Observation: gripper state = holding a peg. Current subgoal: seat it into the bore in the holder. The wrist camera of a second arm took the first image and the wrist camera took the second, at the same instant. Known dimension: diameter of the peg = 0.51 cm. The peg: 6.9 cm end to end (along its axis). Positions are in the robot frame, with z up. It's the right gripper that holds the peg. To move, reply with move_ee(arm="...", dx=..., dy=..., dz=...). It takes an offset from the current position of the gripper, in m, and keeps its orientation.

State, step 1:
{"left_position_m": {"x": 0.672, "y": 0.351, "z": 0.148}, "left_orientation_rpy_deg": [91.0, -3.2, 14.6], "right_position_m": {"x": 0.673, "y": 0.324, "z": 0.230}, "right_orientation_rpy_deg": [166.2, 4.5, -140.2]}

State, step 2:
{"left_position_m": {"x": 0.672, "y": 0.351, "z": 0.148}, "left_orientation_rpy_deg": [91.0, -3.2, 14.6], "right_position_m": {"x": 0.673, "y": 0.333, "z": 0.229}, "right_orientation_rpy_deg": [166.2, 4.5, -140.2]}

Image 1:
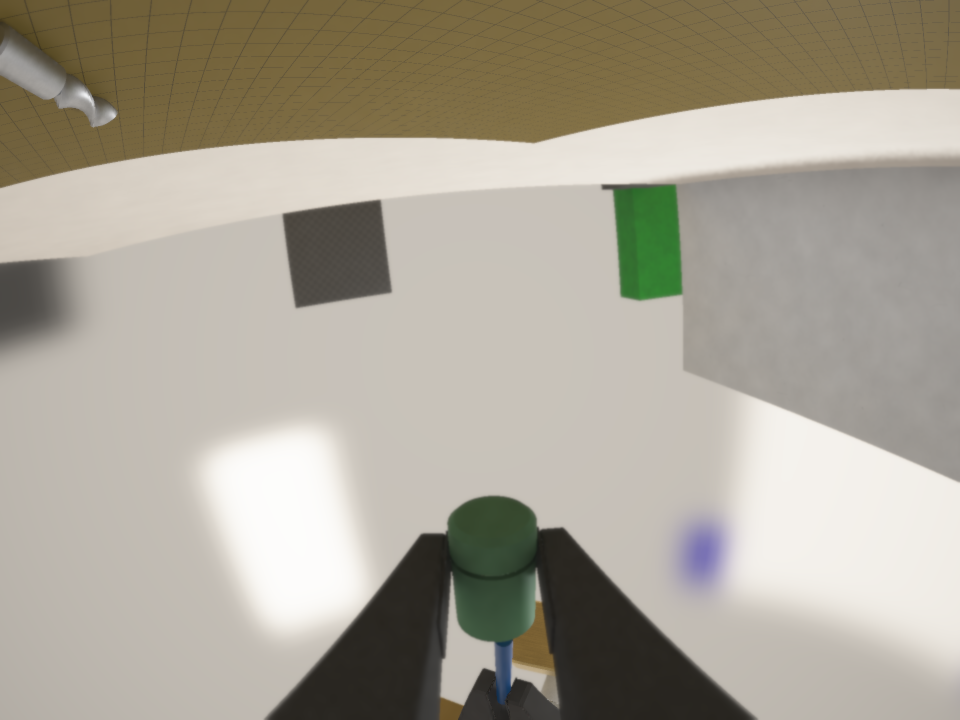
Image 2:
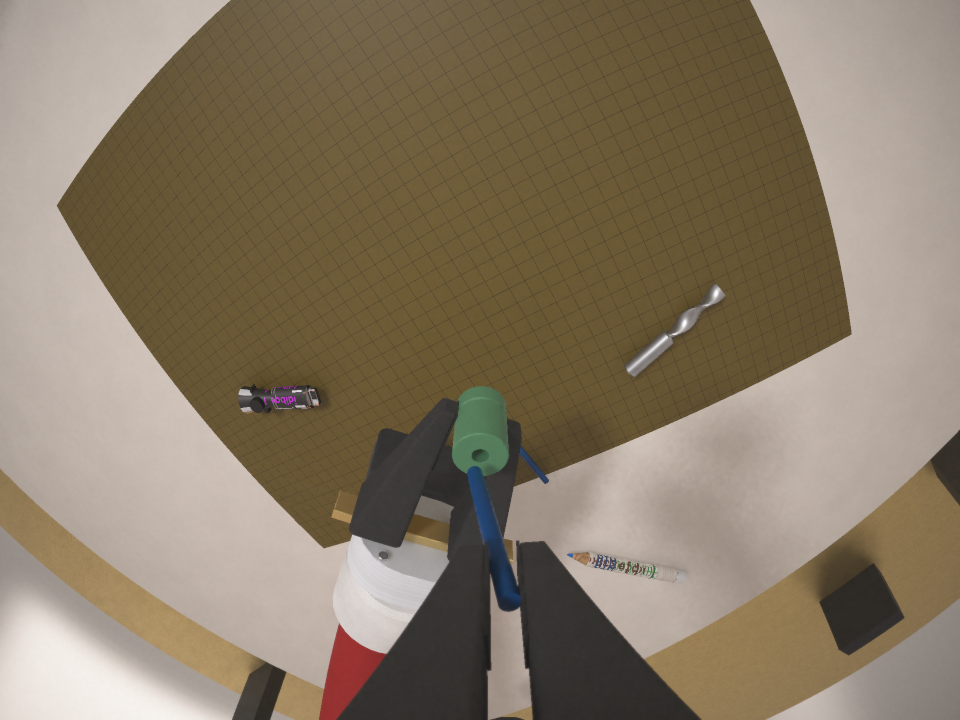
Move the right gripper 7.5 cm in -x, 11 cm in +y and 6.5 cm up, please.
move_ee(arm="right", dx=-0.075, dy=0.110, dz=0.065)

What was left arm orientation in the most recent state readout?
[91.0, -3.2, 14.6]

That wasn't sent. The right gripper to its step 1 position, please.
move_ee(arm="right", dx=0.000, dy=-0.009, dz=0.001)
